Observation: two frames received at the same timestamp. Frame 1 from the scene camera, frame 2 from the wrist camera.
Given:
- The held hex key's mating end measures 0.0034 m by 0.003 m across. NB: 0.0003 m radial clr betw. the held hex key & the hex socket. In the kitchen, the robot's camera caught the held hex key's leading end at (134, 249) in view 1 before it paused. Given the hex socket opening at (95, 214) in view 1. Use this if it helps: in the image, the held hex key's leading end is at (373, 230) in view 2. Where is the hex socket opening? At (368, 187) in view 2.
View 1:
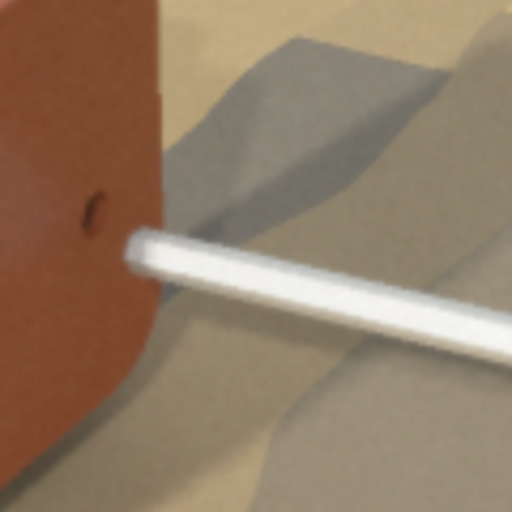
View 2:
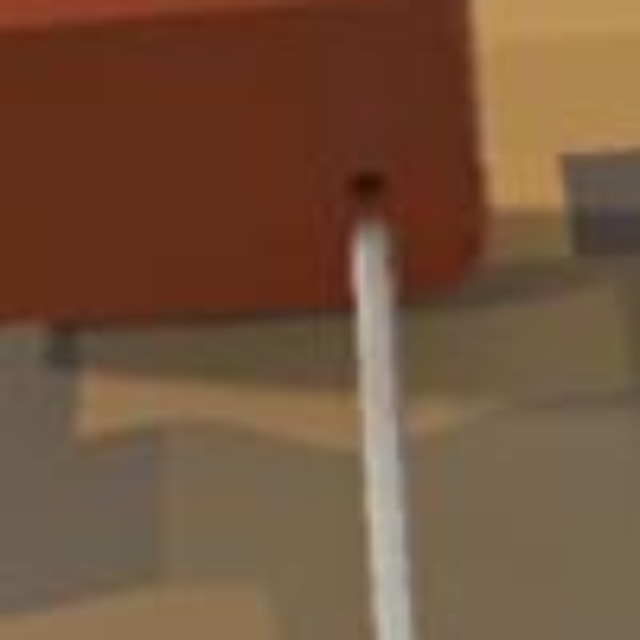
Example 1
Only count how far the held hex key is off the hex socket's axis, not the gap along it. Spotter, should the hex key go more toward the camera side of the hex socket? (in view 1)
Yes
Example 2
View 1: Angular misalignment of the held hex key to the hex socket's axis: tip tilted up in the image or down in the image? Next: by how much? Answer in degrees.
down, 1.9°
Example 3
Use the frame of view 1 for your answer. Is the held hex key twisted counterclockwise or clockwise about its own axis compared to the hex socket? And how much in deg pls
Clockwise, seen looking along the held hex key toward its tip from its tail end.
Unclear from this view: probably between 23.0° clockwise and 18.0° counterclockwise. A closer look or another angle would help.
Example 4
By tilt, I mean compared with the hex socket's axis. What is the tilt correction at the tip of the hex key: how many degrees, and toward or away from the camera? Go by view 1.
2.8° away from the camera
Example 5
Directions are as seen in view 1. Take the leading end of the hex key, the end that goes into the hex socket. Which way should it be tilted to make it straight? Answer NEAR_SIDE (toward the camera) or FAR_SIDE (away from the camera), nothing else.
FAR_SIDE
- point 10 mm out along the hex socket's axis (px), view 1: (213, 246)
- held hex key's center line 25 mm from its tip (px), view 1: (450, 325)
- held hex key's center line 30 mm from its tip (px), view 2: (392, 525)
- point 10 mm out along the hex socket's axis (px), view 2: (366, 276)
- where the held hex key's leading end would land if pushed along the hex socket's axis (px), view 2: (373, 204)
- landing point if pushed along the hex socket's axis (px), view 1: (98, 239)
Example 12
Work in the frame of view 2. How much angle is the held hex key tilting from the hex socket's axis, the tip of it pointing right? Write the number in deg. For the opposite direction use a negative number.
-3.4
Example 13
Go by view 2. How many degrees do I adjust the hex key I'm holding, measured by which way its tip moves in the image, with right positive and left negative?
3.4°
